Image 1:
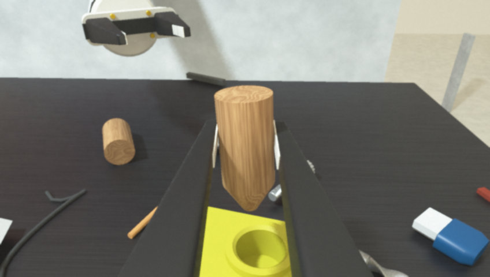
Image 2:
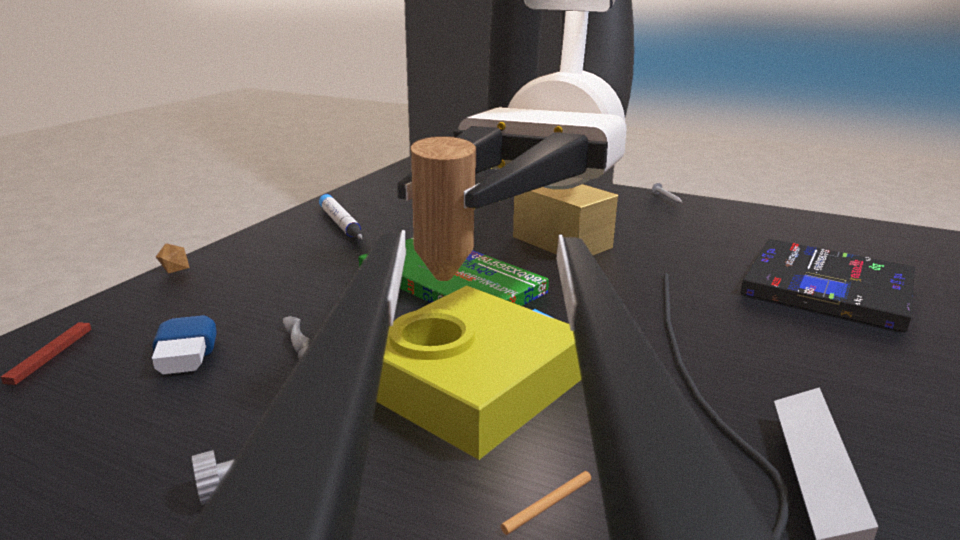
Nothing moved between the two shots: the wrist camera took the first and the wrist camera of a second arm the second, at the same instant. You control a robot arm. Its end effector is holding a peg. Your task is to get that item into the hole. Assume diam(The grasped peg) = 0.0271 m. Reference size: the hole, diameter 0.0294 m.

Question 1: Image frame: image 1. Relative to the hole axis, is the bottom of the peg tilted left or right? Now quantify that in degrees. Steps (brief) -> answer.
Bottom at (250, 206)
50 mm back along its center line: (245, 120)
If it were straight, that would be at (251, 123)
The difference has a component of 6.9 px left
At about 2.12 px/mm, that's 6.9 / 2.12 = 3.3 mm
Its top leans asin(3.3 / 50) = 4° that way, so its bottom points right
So: 4 deg right
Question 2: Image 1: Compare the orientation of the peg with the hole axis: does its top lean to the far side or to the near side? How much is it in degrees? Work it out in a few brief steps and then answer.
If it were straight, the peg would be seen about 49° from end-on
It's seen about 54° from end-on
Its top leans 54 - 49 = 5° to the far side, so its bottom points to the near side
So: 5 deg to the far side
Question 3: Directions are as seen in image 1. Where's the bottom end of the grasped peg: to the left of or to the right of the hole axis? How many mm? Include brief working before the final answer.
Bottom at (250, 206), hole at (260, 245)
Gap along the axis ≈ 29.2 mm
Pushed straight in, it lands at (249, 245)
Its miss has a component of 11.5 px left
Scale that way ≈ 1.73 px/mm
Offset = 11.5 / 1.73 = 6.6 mm
So: 6.6 mm left
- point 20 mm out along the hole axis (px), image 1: (262, 219)
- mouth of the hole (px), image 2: (432, 328)
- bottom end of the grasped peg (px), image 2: (443, 276)
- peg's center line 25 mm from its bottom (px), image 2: (443, 228)
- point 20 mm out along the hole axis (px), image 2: (431, 291)
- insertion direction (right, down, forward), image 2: [-0.01, 0.91, 0.41]
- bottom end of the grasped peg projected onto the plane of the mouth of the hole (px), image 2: (444, 331)
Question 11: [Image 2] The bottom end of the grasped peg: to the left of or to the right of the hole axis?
right
